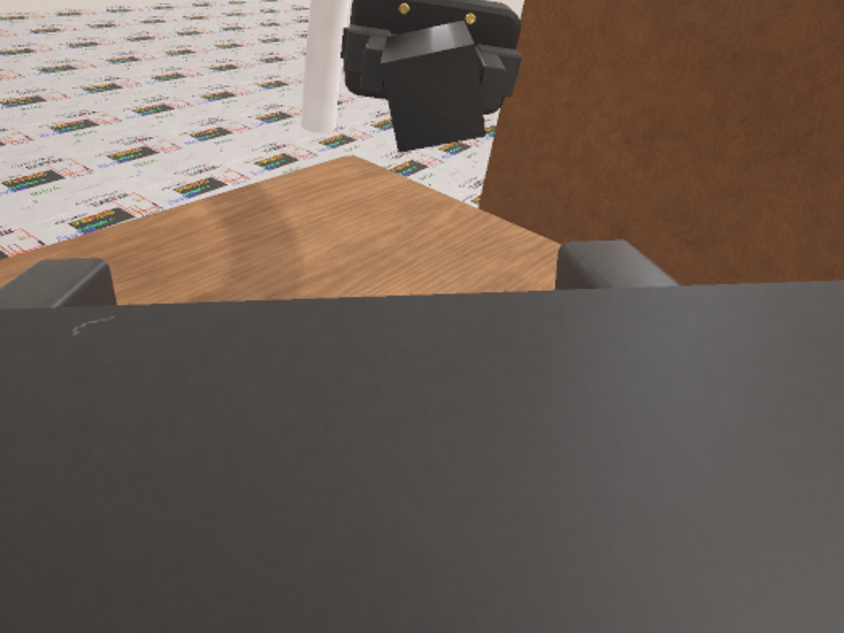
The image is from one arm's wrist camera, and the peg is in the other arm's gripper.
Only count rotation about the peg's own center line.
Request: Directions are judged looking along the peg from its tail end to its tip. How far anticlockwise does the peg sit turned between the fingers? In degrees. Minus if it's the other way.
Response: -20
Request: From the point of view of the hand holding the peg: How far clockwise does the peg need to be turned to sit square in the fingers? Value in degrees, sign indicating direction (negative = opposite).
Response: -20
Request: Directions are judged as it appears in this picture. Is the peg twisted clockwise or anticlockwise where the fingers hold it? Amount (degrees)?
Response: Anticlockwise, 20 degrees
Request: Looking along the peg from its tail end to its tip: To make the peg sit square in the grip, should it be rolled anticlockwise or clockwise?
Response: Anticlockwise
